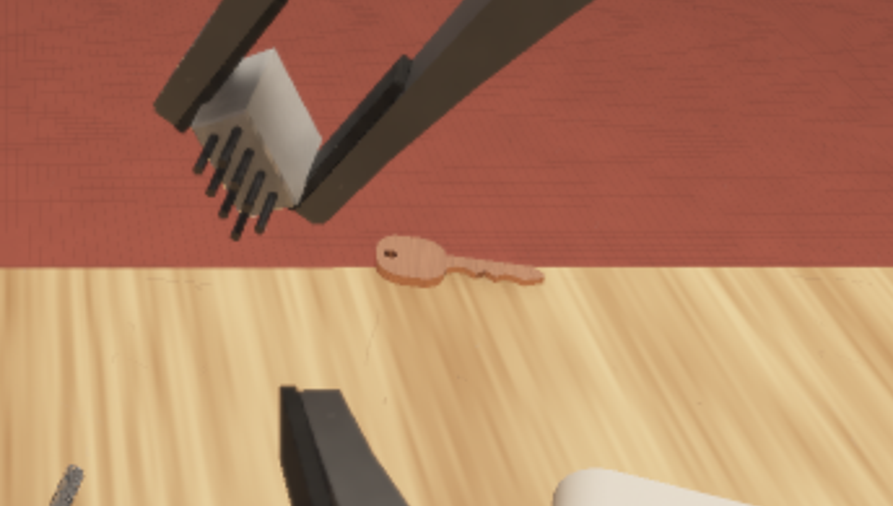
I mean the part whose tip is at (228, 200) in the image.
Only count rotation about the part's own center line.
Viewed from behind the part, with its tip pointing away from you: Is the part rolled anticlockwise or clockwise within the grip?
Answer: Anticlockwise
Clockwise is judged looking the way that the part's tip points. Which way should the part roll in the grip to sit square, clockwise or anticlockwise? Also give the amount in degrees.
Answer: 30° clockwise
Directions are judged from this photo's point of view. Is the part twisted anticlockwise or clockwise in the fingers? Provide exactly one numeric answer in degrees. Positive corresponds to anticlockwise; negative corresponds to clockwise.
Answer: -30
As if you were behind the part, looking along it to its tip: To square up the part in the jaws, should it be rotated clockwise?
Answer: Yes
